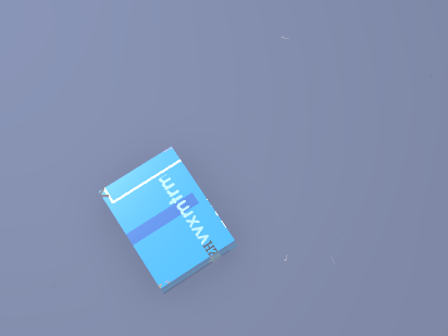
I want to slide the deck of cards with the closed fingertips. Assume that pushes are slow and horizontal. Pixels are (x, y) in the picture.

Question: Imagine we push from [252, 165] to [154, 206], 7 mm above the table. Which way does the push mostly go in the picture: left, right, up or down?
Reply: left

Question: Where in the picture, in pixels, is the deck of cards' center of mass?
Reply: [167, 219]

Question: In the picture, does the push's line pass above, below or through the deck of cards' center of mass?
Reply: Above it

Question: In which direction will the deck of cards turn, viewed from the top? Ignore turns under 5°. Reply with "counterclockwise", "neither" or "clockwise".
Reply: counterclockwise
